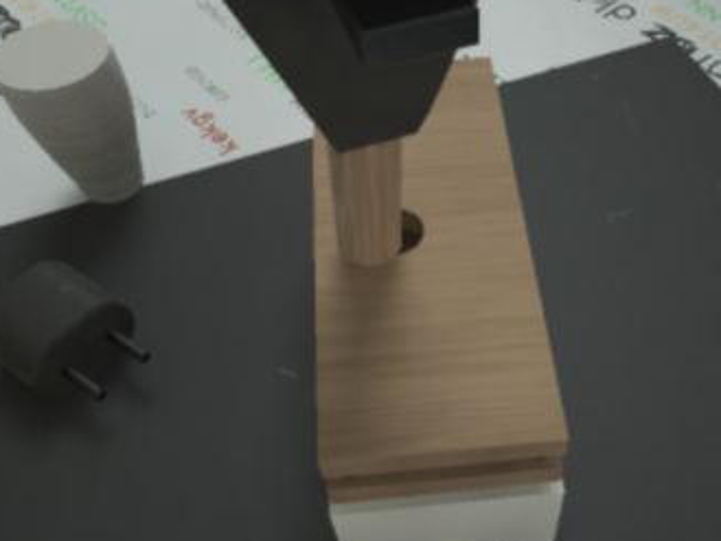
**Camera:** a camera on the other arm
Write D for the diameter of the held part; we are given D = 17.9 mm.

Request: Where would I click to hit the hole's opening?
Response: [391, 231]
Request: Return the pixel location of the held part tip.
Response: [369, 240]
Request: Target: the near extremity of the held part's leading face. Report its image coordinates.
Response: [372, 266]
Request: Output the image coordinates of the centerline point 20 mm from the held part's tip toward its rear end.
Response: [366, 187]
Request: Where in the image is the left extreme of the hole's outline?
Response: [358, 235]
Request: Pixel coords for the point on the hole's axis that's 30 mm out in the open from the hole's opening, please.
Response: [381, 144]
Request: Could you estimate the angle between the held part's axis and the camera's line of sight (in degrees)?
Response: 41
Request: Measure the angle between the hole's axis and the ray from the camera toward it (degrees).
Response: 46
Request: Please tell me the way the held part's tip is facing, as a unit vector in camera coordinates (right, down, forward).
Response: [-0.09, 0.47, 0.88]
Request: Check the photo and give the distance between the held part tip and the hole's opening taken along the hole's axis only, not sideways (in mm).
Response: 2.4
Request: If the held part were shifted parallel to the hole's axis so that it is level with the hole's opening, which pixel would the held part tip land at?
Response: [370, 247]
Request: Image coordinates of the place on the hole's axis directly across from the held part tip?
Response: [390, 225]
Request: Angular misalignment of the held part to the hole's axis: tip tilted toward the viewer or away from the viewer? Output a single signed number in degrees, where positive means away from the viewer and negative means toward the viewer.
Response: +4
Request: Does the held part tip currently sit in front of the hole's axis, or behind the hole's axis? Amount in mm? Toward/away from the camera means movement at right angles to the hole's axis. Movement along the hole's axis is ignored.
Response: 5.1 mm in front
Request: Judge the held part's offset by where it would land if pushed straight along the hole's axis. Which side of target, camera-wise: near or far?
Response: Near.
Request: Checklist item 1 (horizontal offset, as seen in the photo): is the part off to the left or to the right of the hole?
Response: Left
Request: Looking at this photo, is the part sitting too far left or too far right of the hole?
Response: It's sitting too far left.
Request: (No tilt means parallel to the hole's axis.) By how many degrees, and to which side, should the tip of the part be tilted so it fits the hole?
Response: 4° to the right
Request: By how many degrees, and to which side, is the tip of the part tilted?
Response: 4° to the left
